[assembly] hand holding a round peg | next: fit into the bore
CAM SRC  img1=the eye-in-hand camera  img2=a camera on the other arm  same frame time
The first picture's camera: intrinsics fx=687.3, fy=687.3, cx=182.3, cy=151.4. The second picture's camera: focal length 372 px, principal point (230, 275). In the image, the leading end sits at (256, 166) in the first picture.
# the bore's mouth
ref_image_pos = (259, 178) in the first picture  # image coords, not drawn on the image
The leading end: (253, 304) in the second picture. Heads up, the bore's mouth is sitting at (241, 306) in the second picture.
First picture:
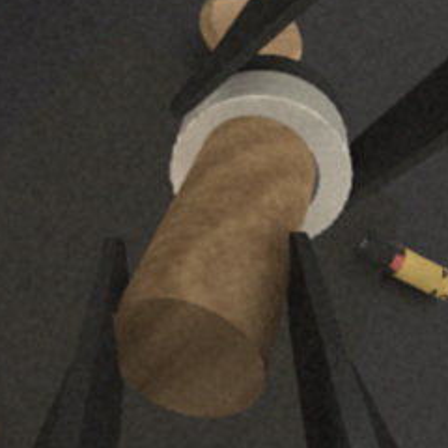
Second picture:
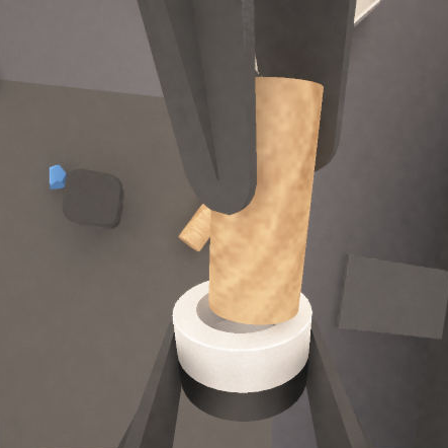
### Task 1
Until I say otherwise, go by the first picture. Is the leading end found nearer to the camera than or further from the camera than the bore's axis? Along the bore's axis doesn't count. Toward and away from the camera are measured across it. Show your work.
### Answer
The first picture: leading end at (256, 166), bore at (259, 178)
The second picture: leading end at (253, 304), bore at (241, 306)
Let g be the gap along the axis, d the offset away from the first picture's camera, and s the offset to the right in the first picture
s ≈ -0.7 mm
In the first picture it looks -2.4 mm out along the axis: 0.52 g + 0.85 d = -2.4
In the second picture it looks 0.4 mm out along the axis: 0.85 g + 0.4 d - 0.35 s = 0.4
Solving: g = 2.1 mm, d = -4.1 mm
So: Nearer
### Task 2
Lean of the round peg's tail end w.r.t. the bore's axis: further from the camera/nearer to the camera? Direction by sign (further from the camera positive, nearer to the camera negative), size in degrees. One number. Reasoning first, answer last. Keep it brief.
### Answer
Leading end at (256, 166)
50 mm back along its center line: (190, 340)
If it were straight, that would be at (240, 335)
The difference has a component of 14.1 px further from the camera
At about 4.87 px/mm, that's 14.1 / 4.87 = 2.9 mm
Its tail end leans asin(2.9 / 50) = 3° that way, so its leading end points nearer to the camera
So: 3
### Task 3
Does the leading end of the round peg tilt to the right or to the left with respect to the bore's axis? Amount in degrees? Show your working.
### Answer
Leading end at (256, 166)
50 mm back along its center line: (190, 340)
If it were straight, that would be at (240, 335)
The difference has a component of 49.4 px to the left
At about 6.62 px/mm, that's 49.4 / 6.62 = 7.5 mm
Its tail end leans asin(7.5 / 50) = 9° that way, so its leading end points to the right
So: Right, 9°
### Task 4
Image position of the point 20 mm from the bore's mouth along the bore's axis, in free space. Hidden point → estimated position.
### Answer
(254, 232)
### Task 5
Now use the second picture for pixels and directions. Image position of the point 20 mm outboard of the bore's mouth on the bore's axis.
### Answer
(240, 240)
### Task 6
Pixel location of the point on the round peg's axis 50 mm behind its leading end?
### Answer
(266, 106)
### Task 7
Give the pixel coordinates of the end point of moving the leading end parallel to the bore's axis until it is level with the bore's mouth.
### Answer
(253, 311)
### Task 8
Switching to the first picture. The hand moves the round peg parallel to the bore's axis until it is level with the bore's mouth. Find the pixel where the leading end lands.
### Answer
(257, 161)
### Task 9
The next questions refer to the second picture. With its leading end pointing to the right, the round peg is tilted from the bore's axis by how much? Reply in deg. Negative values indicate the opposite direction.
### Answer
-4
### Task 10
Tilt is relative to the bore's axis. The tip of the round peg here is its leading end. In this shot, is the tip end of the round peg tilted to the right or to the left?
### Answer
It's tilted to the left.
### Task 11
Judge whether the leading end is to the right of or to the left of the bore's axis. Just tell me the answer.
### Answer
Right
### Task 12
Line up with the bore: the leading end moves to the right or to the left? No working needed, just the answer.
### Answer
Left
